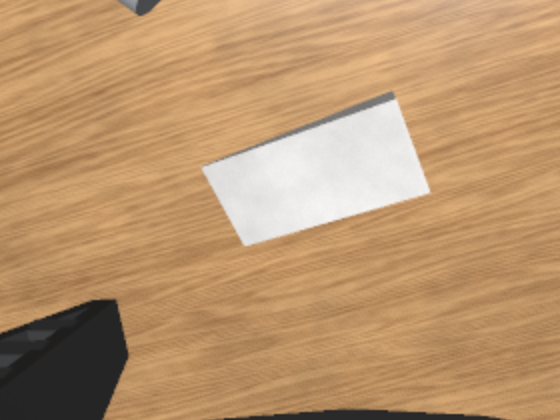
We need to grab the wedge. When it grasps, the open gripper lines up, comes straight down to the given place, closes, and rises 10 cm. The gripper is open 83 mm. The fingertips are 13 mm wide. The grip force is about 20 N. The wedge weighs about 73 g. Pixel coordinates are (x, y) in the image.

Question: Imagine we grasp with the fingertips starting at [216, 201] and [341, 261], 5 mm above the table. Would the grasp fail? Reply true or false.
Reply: true
